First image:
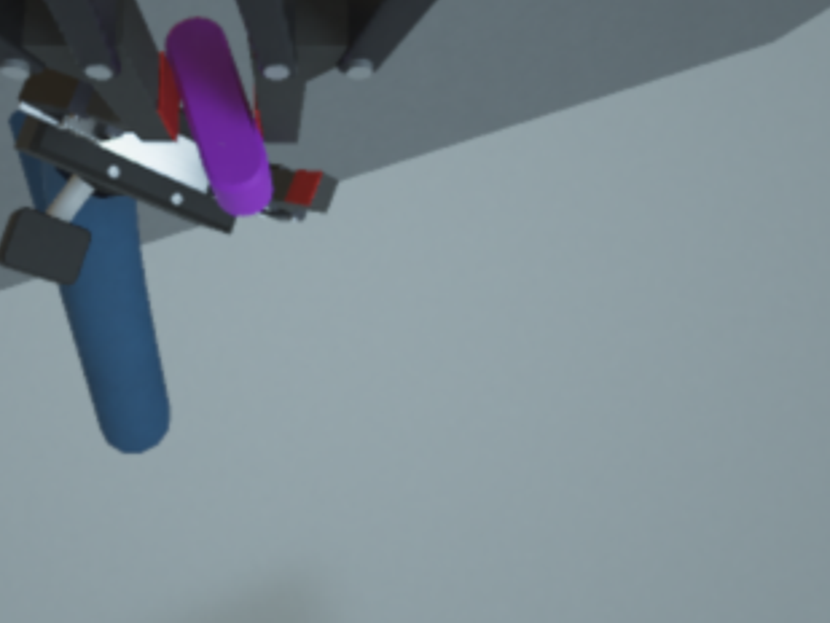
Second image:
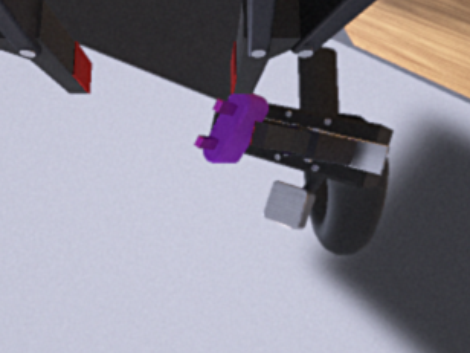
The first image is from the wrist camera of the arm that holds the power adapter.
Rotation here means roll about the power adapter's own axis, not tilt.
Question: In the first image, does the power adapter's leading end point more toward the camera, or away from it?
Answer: away
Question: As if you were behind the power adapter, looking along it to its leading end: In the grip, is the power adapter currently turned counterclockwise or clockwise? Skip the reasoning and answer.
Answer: counterclockwise
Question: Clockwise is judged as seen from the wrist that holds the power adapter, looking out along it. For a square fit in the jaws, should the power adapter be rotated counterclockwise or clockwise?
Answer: clockwise
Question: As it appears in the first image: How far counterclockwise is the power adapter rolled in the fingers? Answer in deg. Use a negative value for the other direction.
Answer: 19
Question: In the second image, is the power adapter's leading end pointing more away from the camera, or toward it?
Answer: toward
